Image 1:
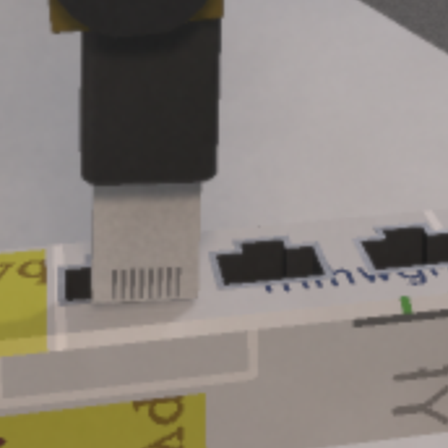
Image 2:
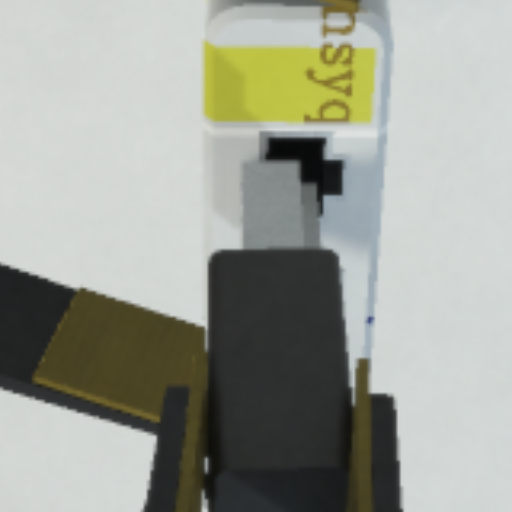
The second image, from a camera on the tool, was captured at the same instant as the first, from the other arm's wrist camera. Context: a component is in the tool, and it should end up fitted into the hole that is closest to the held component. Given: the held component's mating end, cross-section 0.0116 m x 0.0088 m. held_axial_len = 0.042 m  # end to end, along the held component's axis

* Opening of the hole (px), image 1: [117, 280]
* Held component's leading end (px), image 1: [143, 287]
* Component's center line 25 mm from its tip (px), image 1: [147, 72]
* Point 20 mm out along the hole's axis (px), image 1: [112, 115]
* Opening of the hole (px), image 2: [295, 177]
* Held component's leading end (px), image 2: [268, 198]
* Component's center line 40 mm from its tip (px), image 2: [279, 491]
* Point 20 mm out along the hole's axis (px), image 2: [295, 300]
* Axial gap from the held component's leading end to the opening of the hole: 0.5 mm
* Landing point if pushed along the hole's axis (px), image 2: [268, 195]
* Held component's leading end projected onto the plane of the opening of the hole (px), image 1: [143, 292]
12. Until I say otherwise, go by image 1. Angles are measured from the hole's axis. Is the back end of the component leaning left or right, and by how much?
Right, 2°
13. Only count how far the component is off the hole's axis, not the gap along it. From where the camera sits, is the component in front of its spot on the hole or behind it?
in front
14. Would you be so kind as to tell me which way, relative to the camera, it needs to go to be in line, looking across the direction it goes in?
Away from the camera
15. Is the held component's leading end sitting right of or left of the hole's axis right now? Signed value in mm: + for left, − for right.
-2.9
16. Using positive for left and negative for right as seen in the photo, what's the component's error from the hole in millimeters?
-2.9 mm
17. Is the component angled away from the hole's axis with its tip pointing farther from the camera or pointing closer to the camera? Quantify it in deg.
Closer, 2 deg
